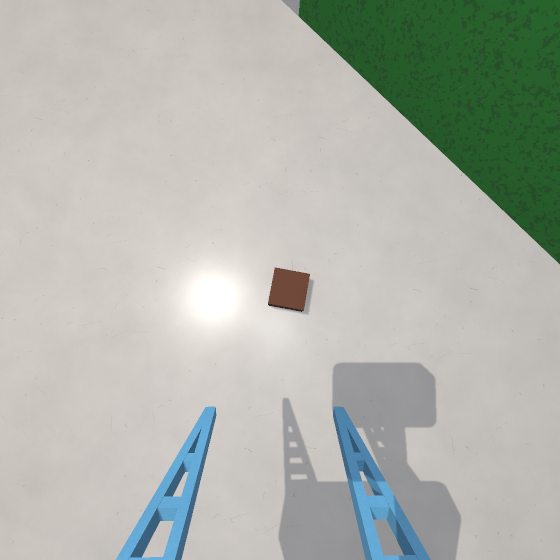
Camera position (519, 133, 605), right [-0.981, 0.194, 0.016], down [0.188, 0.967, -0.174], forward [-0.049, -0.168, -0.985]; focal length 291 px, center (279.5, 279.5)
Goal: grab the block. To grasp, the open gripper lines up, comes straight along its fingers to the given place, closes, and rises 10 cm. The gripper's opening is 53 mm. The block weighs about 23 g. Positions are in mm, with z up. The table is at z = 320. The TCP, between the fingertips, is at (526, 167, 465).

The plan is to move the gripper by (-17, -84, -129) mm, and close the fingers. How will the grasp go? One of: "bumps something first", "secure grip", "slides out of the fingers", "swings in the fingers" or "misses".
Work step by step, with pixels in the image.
Open fingertips: (247, 276) and (303, 277)
Their height above the table: 15 mm
Way in: a finger hits the block at (308, 283).
Answer: bumps something first
